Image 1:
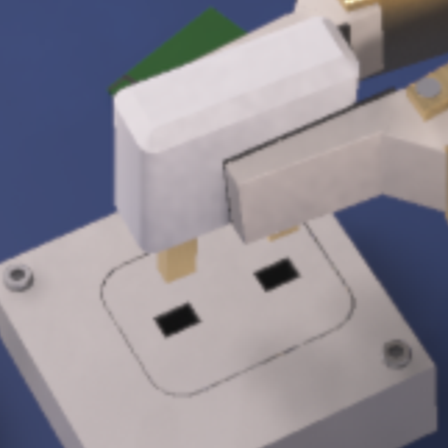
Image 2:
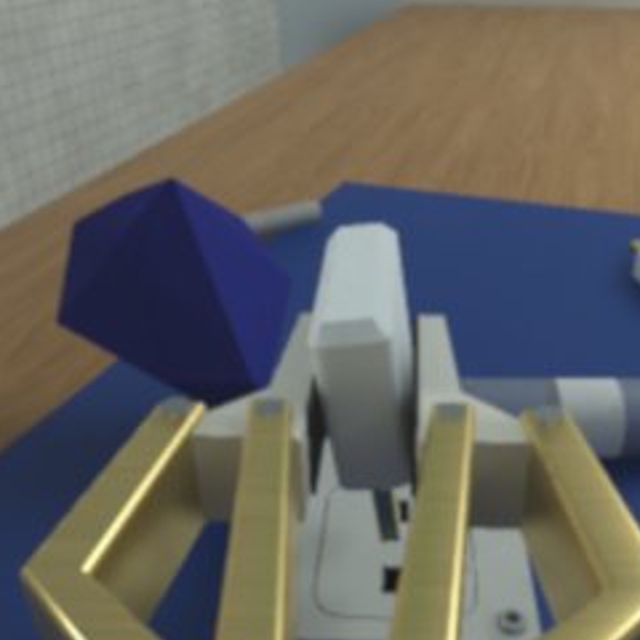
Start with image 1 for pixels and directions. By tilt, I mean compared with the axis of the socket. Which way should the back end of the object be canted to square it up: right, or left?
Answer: It should be canted left.

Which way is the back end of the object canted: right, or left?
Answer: It's canted right.

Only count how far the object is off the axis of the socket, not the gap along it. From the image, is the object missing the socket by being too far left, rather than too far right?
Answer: No

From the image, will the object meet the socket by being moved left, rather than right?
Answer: Yes

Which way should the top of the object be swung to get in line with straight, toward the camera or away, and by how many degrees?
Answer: Away from the camera, 5°
